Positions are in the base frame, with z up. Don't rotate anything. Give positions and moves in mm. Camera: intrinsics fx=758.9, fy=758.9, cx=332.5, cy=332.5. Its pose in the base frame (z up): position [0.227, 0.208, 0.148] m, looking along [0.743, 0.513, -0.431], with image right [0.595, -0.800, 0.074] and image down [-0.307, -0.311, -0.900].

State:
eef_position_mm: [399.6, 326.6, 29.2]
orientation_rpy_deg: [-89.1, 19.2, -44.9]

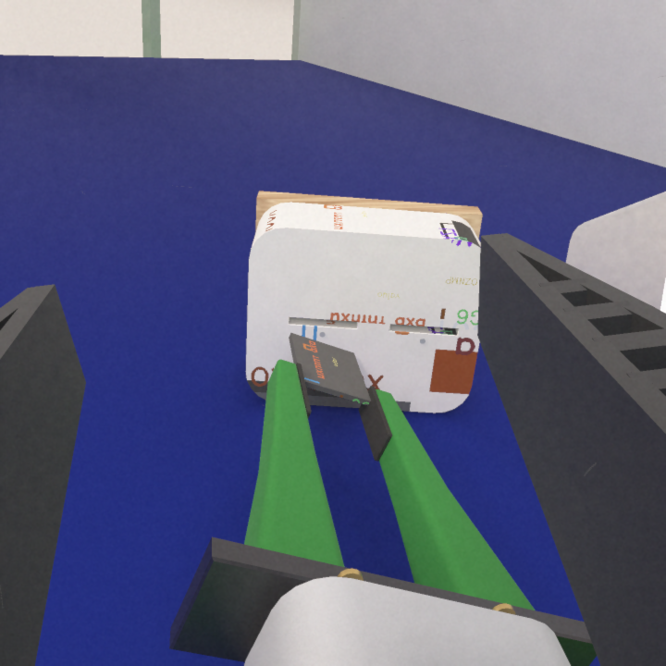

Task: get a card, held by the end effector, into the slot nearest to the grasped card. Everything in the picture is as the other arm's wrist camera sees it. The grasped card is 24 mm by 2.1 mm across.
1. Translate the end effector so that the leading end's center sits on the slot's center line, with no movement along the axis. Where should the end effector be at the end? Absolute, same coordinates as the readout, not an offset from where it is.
[399.7, 326.5, 32.9]

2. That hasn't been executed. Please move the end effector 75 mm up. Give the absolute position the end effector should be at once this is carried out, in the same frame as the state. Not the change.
[399.6, 326.6, 104.2]
